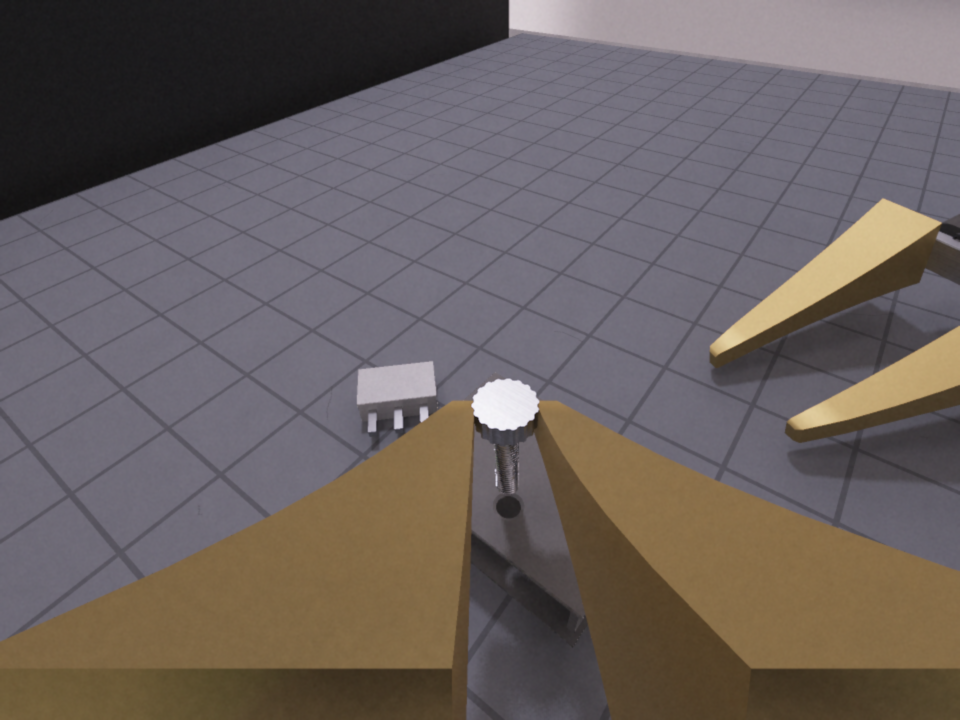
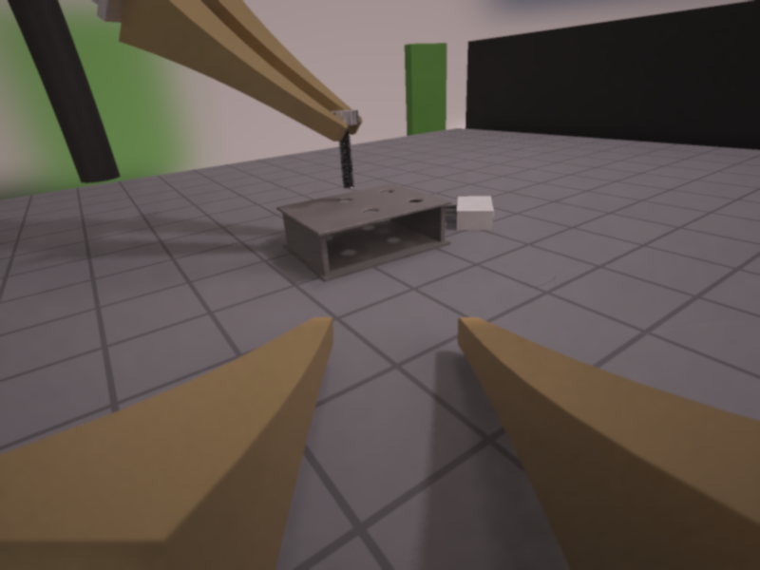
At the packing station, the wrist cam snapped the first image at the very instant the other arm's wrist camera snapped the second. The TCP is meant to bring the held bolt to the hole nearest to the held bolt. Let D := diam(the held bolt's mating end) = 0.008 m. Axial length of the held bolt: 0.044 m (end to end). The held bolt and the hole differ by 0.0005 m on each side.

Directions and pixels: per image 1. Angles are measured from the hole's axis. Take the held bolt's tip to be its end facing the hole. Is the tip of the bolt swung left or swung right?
It's swung right.

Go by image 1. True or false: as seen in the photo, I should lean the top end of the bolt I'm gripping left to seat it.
False

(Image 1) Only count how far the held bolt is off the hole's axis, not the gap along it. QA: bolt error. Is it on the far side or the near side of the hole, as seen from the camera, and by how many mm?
Far side, 3.4 mm

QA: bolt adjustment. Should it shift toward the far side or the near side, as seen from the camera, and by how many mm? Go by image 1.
Near side, 3.4 mm

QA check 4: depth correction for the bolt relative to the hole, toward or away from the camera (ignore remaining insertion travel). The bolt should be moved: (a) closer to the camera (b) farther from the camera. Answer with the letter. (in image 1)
a
